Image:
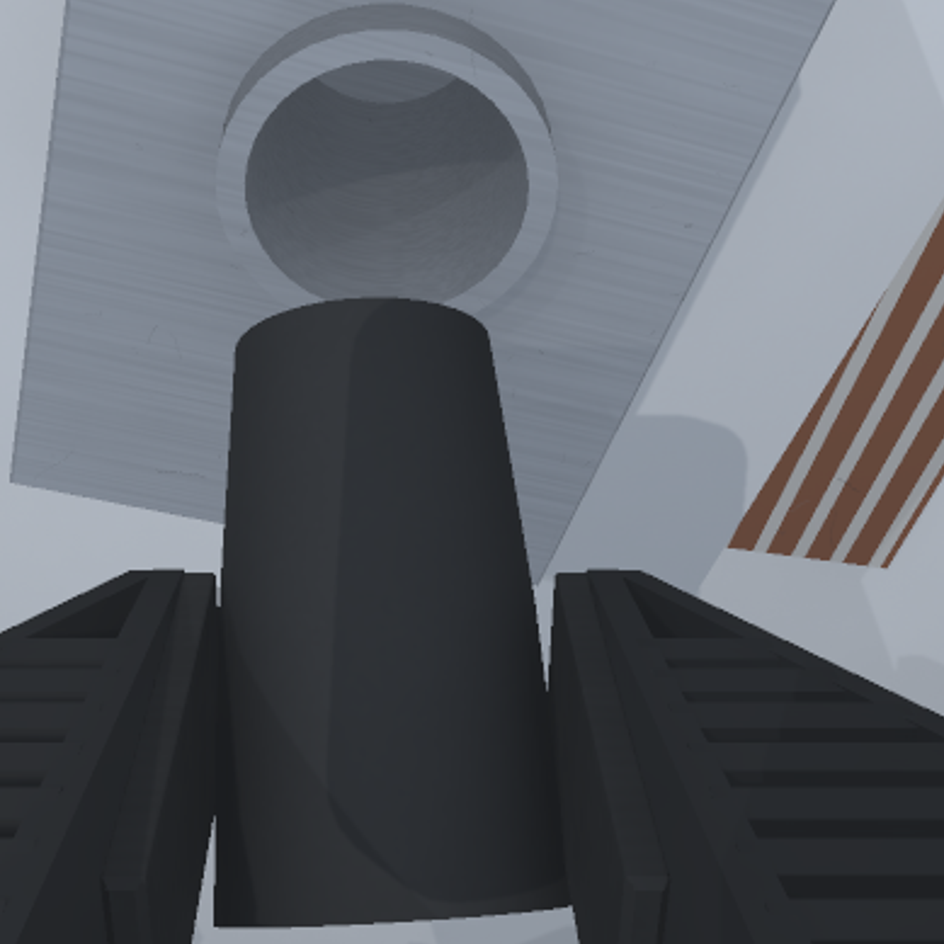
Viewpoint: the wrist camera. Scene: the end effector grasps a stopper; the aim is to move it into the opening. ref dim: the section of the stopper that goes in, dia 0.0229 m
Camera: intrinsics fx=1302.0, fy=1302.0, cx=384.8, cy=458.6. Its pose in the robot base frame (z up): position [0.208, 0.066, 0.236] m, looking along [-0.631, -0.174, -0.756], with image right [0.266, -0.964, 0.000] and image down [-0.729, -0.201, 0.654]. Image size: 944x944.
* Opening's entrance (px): [386, 195]
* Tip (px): [362, 350]
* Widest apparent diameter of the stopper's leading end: 254 px
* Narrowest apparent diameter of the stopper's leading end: 95 px
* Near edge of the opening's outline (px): [389, 59]
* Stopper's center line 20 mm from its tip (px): [376, 606]
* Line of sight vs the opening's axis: 29°
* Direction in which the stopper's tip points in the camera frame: [-0.06, -0.95, 0.29]
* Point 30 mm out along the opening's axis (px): [387, 428]
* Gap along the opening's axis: 13.2 mm
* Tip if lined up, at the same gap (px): [386, 284]
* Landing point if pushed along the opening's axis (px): [364, 258]
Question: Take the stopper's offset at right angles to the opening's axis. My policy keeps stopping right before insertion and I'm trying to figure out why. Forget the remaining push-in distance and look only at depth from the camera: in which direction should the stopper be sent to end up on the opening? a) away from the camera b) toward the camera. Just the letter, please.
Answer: b
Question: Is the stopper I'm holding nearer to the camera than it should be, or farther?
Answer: It's farther than it should be.
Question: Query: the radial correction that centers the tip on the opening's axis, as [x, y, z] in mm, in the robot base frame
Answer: [6.3, -0.2, 0.0]
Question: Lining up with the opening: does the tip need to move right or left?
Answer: Right
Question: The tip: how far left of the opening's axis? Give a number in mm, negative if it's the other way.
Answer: 1.8
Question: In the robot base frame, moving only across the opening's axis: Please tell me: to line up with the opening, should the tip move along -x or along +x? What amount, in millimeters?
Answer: 6.3 mm +x
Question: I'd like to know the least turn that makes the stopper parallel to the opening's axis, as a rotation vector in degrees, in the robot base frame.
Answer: [-12, 30, 0]
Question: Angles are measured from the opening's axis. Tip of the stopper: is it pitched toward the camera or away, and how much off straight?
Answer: Toward, 32°
